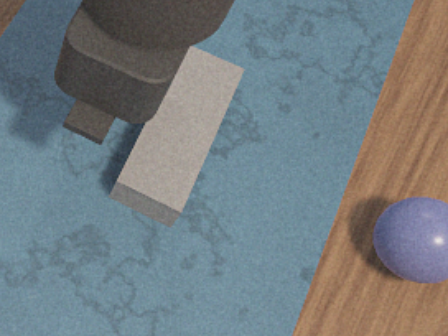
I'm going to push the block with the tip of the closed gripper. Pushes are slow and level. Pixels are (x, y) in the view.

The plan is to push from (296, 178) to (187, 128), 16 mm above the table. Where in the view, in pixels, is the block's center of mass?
(178, 131)

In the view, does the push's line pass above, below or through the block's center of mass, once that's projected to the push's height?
Through it

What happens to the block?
It slides along with almost no turn.
